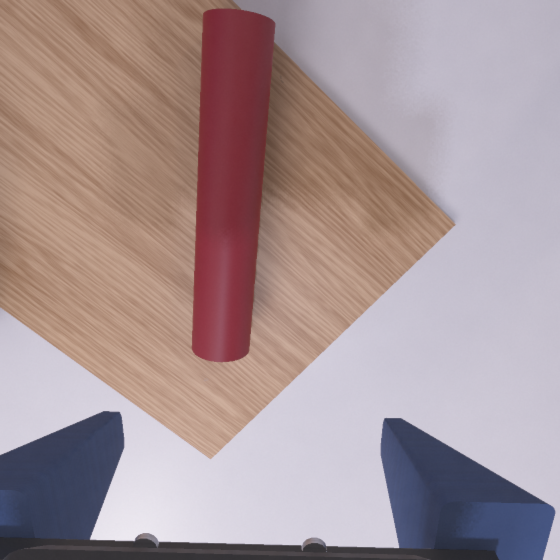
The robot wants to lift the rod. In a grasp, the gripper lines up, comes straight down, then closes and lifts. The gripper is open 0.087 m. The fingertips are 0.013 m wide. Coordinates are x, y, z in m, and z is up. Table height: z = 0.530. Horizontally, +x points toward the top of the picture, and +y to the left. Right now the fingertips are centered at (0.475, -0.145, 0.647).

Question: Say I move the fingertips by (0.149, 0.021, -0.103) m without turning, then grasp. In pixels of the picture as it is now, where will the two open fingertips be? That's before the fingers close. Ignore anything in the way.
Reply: (124, 12) and (312, 15)

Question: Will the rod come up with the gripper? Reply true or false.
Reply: true
